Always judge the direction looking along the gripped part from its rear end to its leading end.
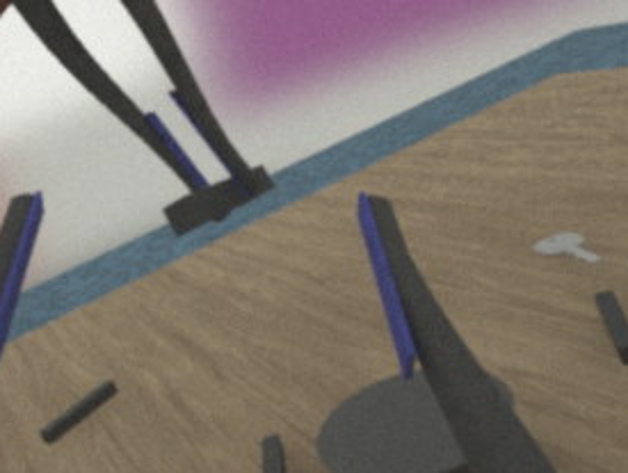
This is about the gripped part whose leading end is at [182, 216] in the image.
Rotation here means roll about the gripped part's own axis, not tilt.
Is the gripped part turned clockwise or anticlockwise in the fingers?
Anticlockwise
